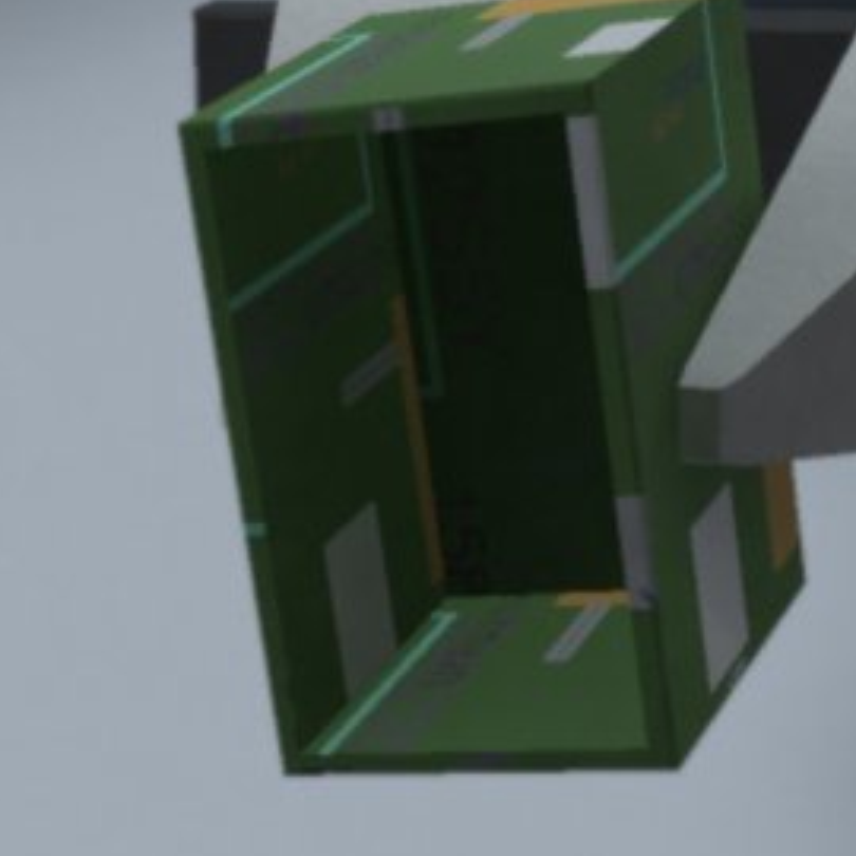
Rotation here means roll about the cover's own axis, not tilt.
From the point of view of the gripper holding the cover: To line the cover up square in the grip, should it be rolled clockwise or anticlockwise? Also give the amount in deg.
Anticlockwise, 7.7°
